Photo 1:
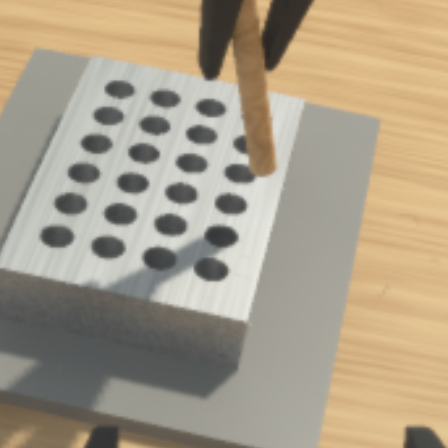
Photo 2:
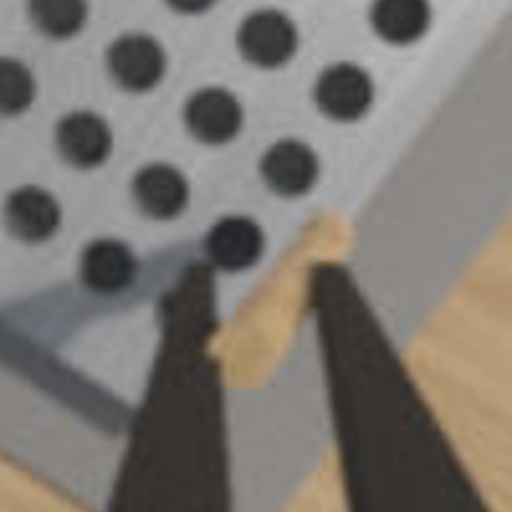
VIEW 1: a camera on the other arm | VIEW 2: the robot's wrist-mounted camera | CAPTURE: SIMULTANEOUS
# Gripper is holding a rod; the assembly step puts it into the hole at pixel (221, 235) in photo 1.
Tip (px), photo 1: [263, 167]
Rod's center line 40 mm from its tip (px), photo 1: [243, 19]
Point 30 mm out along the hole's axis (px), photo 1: [239, 125]
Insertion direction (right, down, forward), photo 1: [-0.10, 0.63, 0.77]
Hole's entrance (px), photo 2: [235, 243]
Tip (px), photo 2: [328, 235]
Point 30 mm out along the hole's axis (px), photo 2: [247, 313]
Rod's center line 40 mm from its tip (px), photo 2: [260, 330]
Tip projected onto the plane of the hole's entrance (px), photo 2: [317, 208]
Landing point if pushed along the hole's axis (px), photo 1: [254, 215]

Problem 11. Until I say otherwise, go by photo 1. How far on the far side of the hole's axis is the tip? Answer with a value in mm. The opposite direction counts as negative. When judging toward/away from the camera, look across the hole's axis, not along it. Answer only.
8.7

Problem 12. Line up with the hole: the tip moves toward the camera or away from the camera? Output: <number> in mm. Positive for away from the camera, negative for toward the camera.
-8.7

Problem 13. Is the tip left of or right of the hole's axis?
Right

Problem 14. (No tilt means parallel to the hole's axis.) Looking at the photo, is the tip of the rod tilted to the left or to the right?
To the right.

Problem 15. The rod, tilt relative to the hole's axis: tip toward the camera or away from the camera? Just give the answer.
Away

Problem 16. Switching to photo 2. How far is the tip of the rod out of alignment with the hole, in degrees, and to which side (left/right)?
14 degrees, right

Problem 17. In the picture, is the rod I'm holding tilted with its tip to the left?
No

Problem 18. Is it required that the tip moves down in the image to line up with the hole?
Yes

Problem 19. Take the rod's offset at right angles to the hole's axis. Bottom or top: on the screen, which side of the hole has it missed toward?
top
